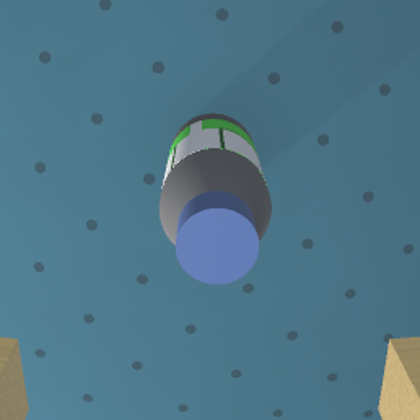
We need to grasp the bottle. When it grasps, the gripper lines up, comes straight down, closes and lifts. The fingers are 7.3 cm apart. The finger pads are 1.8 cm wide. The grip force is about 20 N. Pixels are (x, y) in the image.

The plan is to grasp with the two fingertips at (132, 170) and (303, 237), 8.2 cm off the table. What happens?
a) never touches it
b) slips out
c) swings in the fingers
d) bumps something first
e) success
e
